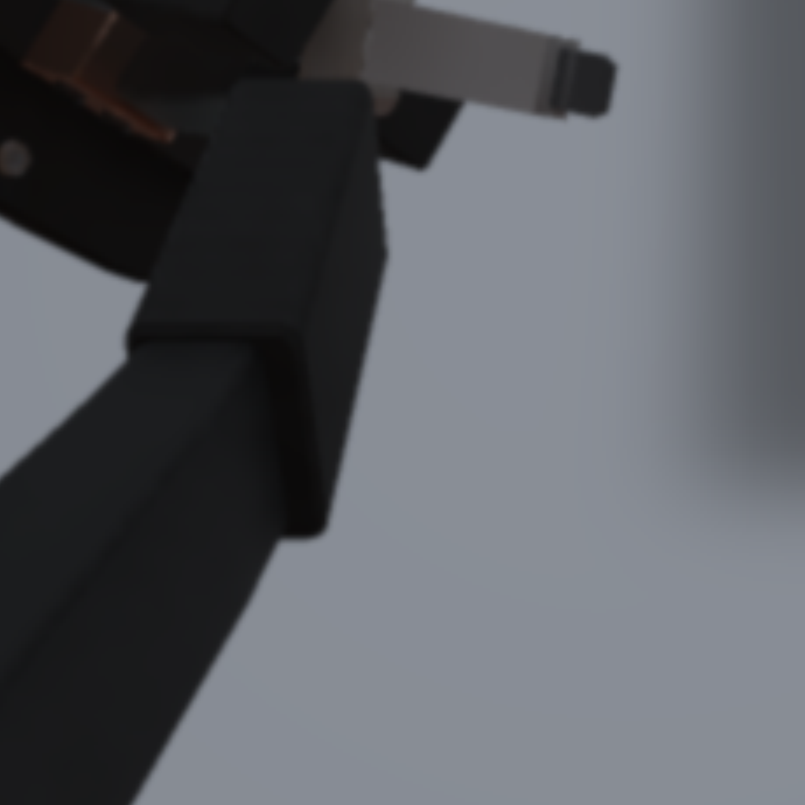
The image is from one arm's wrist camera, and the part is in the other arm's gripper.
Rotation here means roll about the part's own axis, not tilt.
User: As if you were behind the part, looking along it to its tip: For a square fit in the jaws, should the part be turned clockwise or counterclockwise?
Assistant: Counterclockwise
